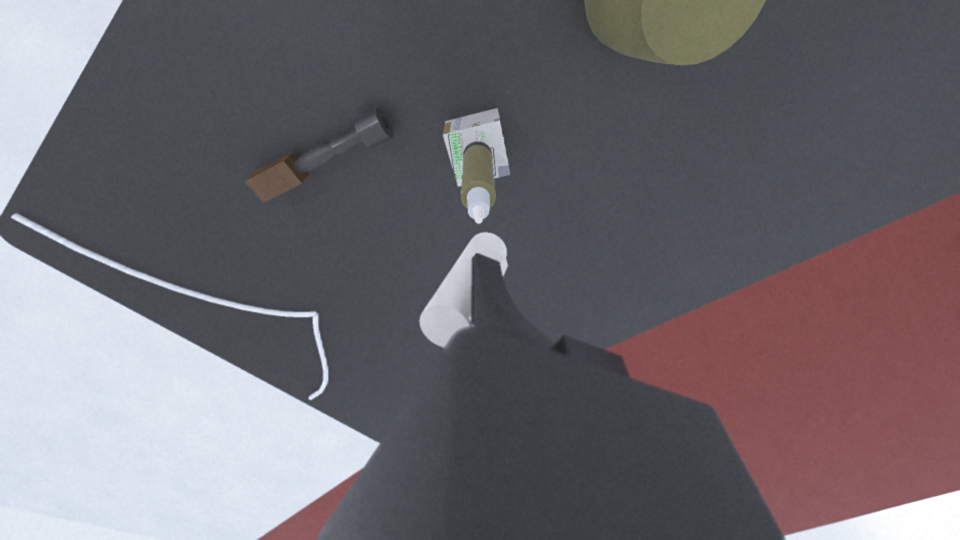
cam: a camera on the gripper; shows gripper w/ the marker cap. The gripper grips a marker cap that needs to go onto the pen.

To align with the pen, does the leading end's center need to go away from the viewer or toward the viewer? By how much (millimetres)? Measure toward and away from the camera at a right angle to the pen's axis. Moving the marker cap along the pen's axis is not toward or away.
Toward, 1.8 mm
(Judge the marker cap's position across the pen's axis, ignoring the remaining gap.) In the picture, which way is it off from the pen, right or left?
right
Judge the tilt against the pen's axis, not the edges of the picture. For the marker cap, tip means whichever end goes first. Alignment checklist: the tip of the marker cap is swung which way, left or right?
right
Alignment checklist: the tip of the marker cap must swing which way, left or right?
left
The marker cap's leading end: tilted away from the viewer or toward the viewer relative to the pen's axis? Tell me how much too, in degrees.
Away, 9°
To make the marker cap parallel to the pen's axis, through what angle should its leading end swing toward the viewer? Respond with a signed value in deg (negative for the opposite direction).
9
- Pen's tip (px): [478, 220]
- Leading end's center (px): [487, 250]
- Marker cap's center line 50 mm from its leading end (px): [445, 326]
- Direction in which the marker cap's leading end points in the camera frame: [0.28, -0.49, 0.83]
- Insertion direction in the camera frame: [0.00, -0.62, 0.78]
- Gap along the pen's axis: 20.3 mm
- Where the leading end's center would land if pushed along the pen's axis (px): [486, 223]
